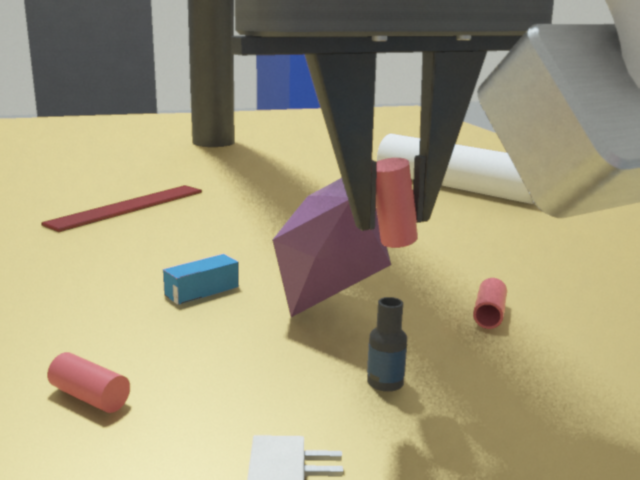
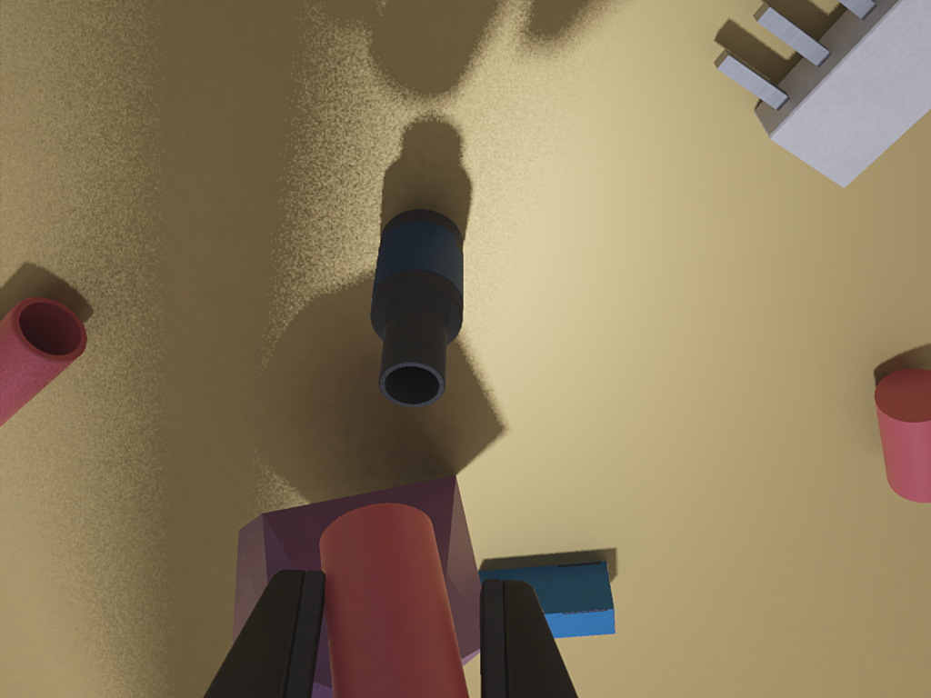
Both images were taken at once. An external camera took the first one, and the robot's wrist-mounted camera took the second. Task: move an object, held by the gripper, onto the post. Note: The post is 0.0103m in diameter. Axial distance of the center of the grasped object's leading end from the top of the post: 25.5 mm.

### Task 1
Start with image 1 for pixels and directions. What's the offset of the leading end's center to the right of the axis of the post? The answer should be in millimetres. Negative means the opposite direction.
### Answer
1.9

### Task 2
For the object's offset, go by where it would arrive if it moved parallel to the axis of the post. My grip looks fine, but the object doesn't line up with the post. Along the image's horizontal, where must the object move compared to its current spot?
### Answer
To the left of it.

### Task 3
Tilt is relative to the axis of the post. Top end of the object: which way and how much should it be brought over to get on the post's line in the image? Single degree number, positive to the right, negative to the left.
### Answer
10°

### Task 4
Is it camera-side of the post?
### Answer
No.

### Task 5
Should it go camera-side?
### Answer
Yes.

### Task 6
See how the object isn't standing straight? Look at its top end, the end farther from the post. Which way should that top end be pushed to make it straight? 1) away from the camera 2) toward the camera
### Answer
1

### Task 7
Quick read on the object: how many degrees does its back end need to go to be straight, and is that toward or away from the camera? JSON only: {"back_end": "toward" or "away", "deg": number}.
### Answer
{"back_end": "away", "deg": 7}

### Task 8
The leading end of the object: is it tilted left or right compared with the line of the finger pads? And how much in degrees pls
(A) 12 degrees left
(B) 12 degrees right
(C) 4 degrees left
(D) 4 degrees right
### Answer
B
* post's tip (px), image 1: (390, 301)
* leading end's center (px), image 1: (399, 239)
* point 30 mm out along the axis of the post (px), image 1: (395, 231)
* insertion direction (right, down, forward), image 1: [-0.03, 0.94, 0.34]
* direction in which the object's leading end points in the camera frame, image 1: [0.17, 0.89, 0.42]
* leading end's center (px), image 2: (376, 535)
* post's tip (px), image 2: (412, 385)
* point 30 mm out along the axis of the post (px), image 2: (399, 561)
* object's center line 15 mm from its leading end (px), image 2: (393, 647)
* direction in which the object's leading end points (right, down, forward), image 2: [-0.21, -0.69, 0.70]
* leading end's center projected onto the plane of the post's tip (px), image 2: (390, 391)
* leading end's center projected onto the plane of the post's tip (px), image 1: (395, 299)

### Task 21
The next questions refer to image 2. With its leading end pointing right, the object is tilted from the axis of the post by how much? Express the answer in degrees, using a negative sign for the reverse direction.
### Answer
-12
